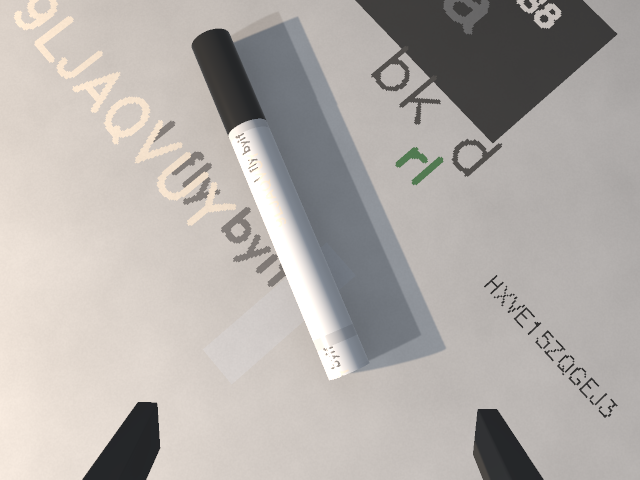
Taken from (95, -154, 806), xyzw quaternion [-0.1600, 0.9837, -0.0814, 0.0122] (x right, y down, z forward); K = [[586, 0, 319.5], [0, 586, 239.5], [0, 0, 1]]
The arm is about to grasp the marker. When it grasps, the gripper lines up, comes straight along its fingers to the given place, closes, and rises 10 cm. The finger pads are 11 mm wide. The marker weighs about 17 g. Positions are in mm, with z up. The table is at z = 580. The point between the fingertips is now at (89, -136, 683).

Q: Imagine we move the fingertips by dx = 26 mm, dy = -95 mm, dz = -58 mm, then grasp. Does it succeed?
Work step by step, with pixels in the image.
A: Open fingertips: (235, 88) and (430, 91)
Their height above the table: 45 mm
Way in: clear.
Between the pads: nothing. They close 31 mm short of it.
Answer: No.
